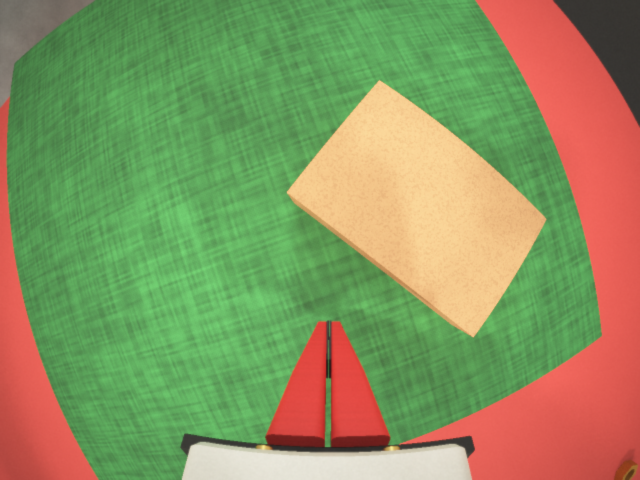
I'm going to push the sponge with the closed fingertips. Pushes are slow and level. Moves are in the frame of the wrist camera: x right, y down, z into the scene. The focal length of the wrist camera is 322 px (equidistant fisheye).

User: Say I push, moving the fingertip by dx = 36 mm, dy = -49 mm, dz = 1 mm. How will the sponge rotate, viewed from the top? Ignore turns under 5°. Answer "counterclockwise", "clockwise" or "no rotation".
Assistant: no rotation
